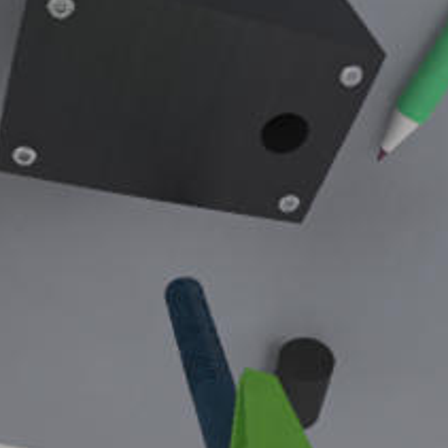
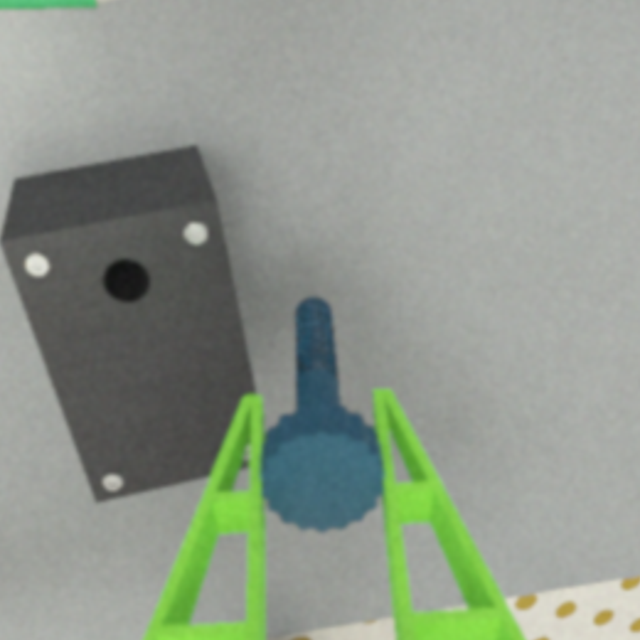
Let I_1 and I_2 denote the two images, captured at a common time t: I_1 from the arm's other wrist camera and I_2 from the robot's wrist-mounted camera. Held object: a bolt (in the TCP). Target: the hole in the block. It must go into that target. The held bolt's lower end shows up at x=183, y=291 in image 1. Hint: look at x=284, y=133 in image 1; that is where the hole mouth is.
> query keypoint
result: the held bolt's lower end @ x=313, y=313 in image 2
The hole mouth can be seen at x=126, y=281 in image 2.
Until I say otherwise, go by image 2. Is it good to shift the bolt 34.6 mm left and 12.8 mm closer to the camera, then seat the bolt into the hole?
Not yet. Tilt the bolt's tail end 10° right, pivoting on its tip. Then make that move, and guide it straight in.
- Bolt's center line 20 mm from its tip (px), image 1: x=202, y=356
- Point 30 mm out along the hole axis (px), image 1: x=326, y=240
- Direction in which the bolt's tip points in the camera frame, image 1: [-0.23, -0.37, 0.90]
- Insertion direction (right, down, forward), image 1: [-0.16, -0.53, 0.83]
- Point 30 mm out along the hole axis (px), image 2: x=132, y=349
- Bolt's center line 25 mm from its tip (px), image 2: x=316, y=374
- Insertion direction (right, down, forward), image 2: [-0.23, -0.57, 0.79]
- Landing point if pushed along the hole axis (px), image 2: x=304, y=293
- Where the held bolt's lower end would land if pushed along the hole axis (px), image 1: x=177, y=256
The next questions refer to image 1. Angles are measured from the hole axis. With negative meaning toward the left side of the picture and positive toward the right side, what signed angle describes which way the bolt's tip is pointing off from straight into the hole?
-6°
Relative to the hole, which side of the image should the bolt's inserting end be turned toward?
Right
